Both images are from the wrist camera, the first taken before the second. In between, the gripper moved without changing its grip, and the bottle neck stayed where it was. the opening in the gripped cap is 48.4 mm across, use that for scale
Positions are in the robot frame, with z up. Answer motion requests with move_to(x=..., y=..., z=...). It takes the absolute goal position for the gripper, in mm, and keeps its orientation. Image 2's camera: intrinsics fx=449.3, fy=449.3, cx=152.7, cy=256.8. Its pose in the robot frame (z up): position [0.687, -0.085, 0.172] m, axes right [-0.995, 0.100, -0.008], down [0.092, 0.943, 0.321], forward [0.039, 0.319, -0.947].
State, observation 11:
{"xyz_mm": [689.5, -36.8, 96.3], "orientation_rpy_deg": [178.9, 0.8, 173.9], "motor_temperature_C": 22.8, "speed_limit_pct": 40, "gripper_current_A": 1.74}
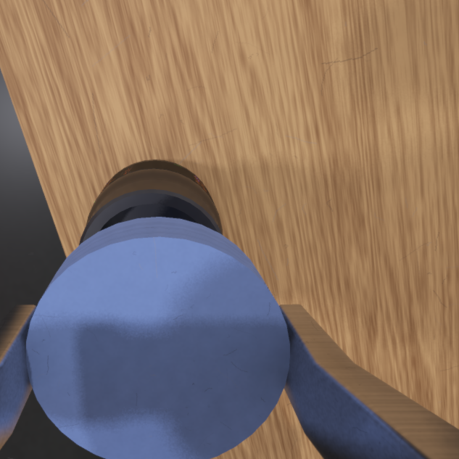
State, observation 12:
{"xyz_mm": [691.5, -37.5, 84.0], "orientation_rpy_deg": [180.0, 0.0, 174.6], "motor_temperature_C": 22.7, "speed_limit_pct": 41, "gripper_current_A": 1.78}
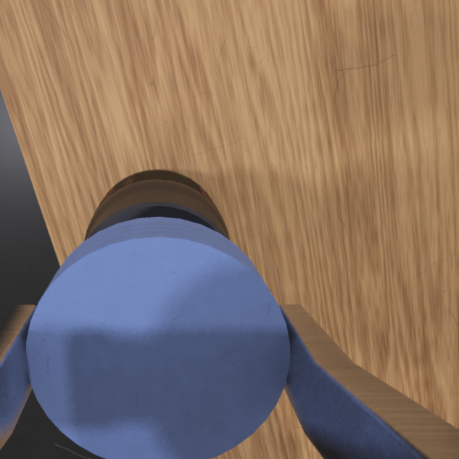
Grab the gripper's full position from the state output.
[691.5, -37.5, 84.0]
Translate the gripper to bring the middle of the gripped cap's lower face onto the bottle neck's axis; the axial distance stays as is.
move_to(x=691.6, y=-37.5, z=84.0)
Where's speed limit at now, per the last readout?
41%
